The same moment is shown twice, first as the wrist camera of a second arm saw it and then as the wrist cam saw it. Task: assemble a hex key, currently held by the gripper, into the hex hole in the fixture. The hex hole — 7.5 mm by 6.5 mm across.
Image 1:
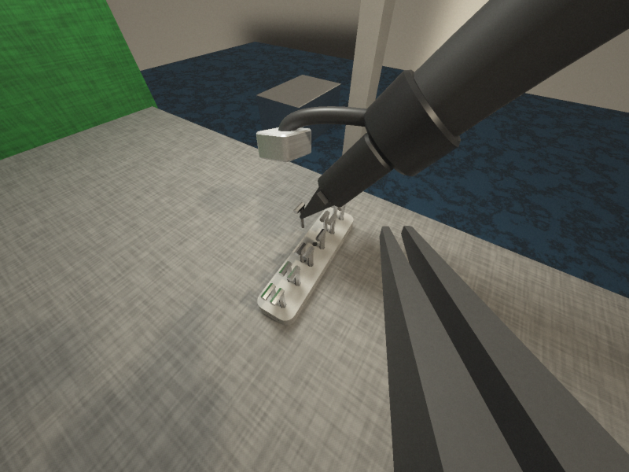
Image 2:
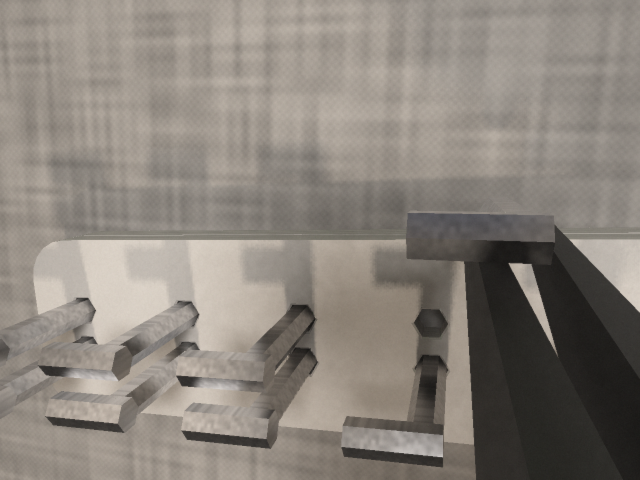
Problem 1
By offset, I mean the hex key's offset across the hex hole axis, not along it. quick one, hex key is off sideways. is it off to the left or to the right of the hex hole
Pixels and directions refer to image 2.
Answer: to the right
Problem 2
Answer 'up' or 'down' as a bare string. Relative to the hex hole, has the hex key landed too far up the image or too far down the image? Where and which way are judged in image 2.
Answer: up
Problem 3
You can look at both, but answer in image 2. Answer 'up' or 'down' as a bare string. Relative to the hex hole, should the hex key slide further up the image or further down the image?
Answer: down
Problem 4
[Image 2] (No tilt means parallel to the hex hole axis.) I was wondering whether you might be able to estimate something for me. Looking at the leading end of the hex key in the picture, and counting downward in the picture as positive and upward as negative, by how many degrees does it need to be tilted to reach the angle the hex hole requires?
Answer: -2°
